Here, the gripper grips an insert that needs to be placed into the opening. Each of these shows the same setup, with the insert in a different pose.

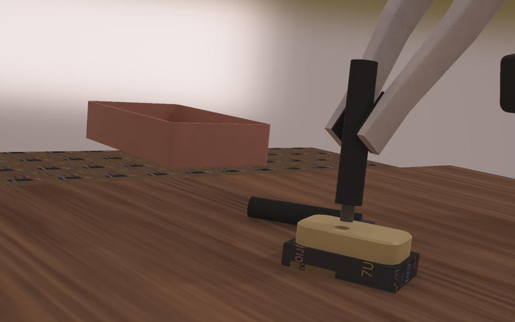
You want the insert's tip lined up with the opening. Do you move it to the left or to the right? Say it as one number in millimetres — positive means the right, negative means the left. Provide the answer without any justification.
-1.6

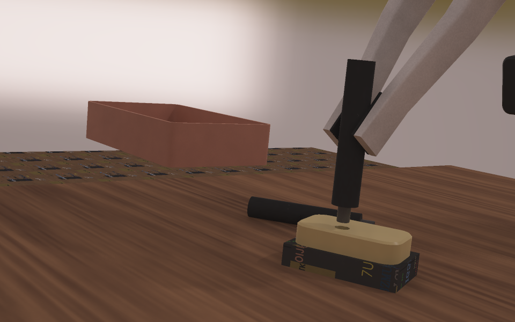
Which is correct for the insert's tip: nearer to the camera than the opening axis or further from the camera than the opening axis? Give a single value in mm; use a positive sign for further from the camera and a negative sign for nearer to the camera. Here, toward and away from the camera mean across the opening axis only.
0.0
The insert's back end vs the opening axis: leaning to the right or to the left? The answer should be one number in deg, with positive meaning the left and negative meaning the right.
0
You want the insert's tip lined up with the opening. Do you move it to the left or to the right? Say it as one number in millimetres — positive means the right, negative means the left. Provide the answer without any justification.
0.0

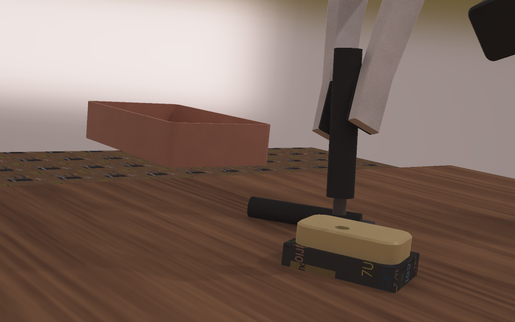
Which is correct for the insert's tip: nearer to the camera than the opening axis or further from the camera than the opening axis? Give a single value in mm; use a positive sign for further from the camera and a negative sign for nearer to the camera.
-7.0
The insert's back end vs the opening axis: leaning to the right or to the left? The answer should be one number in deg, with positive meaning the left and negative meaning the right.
3
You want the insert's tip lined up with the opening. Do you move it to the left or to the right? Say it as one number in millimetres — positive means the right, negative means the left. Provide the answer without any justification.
2.1

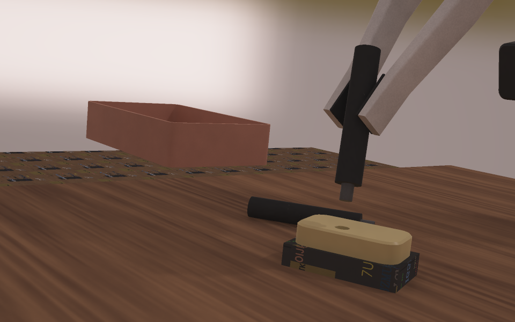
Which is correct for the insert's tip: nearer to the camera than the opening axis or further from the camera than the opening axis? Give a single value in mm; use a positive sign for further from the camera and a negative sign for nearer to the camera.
1.6
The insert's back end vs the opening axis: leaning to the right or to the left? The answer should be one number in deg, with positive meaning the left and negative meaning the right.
-2
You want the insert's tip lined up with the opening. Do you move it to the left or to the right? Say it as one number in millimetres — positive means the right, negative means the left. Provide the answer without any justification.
-0.1

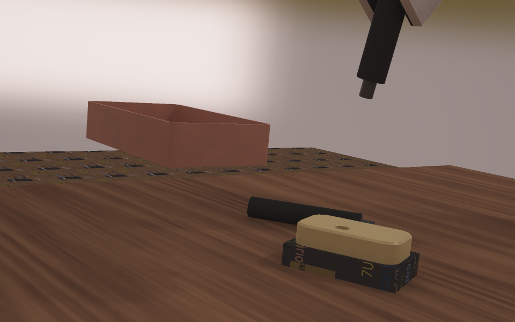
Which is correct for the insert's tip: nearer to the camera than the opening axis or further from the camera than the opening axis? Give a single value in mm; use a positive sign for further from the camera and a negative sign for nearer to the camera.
-10.7
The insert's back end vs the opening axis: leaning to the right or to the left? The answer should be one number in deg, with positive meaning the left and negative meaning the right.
-9
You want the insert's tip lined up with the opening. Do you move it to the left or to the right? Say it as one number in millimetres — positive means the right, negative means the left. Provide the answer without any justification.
-3.7

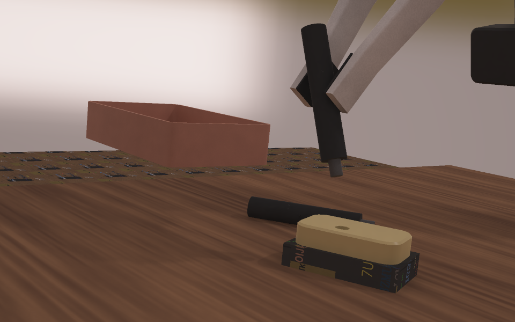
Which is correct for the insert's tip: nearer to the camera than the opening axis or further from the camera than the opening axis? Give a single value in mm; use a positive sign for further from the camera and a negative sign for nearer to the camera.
11.1
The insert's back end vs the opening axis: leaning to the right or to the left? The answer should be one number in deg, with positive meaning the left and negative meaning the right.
15
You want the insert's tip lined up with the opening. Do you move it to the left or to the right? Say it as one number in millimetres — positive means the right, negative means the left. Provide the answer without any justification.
5.4

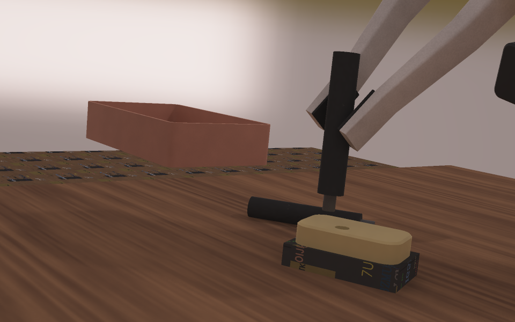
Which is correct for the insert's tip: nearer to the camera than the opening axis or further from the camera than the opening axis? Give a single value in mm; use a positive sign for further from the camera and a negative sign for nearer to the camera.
6.8
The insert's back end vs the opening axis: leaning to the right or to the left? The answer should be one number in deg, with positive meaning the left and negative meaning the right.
0
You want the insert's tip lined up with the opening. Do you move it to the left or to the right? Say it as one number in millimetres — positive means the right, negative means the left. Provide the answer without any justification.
7.5

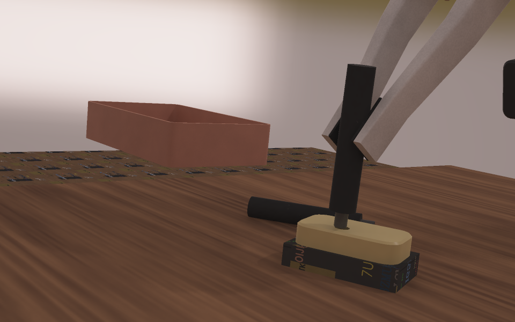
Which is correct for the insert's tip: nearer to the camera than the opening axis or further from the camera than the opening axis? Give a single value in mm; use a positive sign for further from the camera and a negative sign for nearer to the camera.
-0.9
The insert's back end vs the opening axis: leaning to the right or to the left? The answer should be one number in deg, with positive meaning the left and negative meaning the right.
-1
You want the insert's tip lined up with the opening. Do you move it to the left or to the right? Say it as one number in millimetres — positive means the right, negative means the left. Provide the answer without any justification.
1.0
